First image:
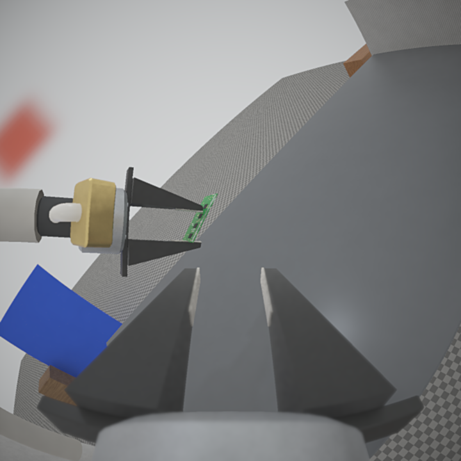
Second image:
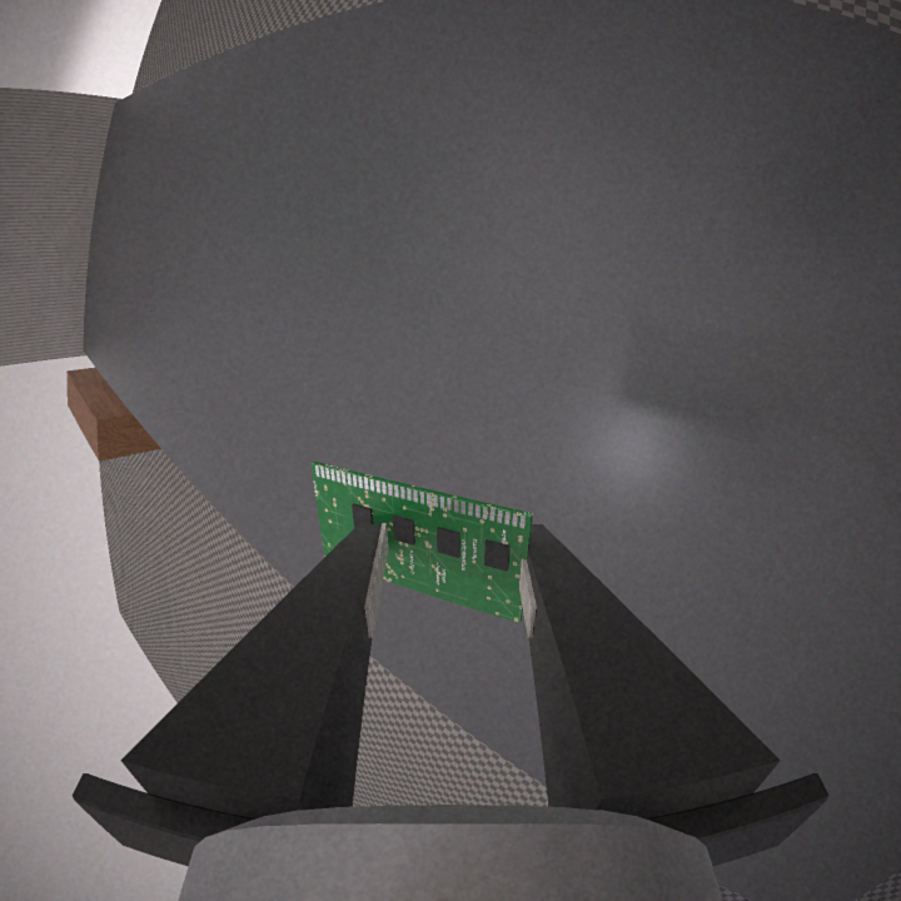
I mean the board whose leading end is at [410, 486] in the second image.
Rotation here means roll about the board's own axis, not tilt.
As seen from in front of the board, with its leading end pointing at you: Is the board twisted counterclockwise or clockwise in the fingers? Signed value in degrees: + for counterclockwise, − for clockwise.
-26
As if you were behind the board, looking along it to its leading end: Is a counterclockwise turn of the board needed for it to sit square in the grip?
No
